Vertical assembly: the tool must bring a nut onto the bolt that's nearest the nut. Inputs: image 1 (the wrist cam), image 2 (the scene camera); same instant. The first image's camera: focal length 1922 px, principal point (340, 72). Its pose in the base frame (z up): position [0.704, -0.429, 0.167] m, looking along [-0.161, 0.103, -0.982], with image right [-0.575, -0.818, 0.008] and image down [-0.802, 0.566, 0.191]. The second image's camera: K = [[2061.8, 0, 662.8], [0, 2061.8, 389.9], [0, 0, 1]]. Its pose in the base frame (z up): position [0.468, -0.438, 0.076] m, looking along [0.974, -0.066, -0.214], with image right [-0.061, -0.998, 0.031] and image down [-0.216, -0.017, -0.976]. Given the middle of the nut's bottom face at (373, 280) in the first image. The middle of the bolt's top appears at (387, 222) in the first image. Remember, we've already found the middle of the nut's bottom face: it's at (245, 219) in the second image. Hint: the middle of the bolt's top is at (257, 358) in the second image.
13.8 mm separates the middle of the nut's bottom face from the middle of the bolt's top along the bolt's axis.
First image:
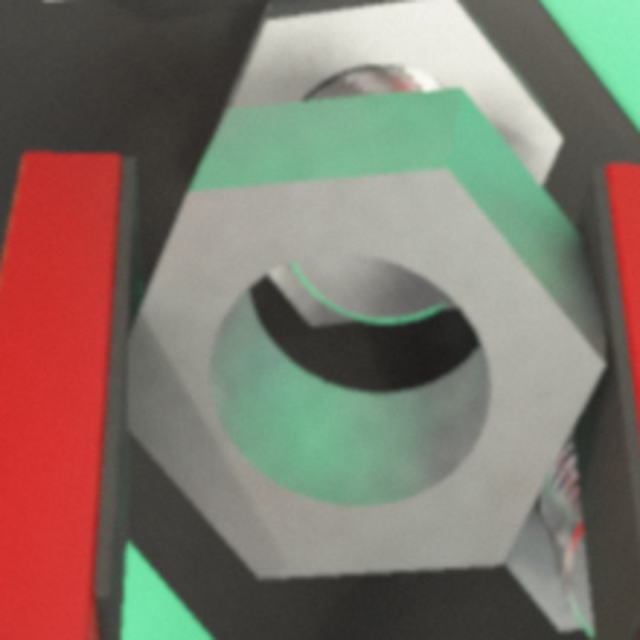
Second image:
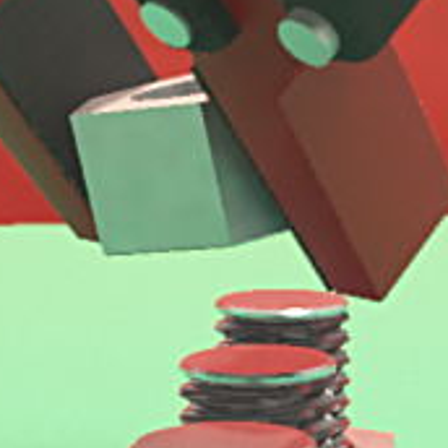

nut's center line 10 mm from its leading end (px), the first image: (355, 353)
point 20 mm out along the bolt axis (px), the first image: (397, 309)
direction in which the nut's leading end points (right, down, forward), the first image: [0.12, -0.34, 0.93]
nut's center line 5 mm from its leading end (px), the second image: (234, 169)
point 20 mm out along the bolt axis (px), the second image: (255, 158)
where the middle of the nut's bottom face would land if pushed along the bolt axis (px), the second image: (246, 357)
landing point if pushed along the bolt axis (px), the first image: (368, 223)
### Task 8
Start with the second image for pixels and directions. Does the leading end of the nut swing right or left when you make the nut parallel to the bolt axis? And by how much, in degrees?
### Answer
left, 11°
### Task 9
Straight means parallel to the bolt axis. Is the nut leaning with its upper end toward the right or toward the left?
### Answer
Its upper end is leaning toward the left.
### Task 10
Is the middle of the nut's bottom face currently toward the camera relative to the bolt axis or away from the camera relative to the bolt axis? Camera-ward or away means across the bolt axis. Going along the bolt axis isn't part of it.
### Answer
away
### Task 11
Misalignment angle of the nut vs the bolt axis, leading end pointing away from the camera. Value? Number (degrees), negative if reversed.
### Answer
1
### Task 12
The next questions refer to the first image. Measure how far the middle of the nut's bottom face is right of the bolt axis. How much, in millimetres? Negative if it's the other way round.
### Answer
-1.4
